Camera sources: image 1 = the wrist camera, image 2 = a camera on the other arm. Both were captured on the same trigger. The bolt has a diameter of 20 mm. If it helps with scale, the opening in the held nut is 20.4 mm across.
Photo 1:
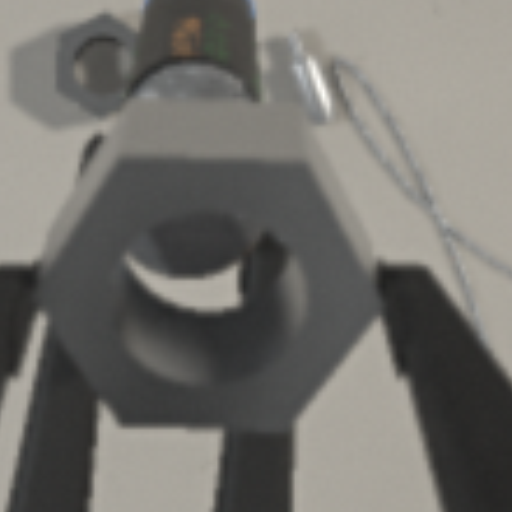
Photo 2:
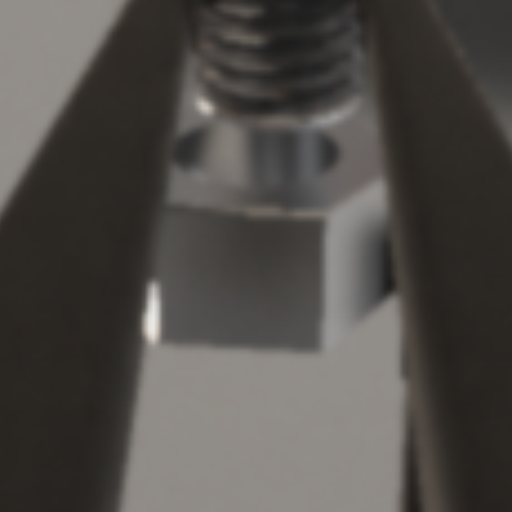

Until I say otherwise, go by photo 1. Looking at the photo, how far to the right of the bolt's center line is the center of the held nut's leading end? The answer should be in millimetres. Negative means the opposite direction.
3

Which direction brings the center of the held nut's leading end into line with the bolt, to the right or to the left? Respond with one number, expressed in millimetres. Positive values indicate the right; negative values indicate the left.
-3

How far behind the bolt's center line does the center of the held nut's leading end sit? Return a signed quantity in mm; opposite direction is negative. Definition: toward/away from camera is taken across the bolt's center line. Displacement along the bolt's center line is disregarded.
0

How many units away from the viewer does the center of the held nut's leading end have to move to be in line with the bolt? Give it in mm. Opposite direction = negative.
0
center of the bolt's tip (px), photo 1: (187, 210)
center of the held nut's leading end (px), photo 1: (209, 232)
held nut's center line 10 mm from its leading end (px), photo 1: (208, 271)
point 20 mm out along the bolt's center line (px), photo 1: (182, 280)
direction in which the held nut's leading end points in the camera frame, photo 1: [0.02, -0.49, 0.87]
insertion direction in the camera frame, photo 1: [0.02, -0.46, 0.89]
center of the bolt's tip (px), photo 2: (278, 98)
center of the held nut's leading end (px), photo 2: (255, 150)
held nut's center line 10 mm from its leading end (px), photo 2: (255, 225)
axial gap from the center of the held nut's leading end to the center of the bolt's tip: 7 mm
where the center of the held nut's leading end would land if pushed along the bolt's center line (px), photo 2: (255, 96)
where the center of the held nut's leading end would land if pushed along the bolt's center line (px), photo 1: (209, 209)
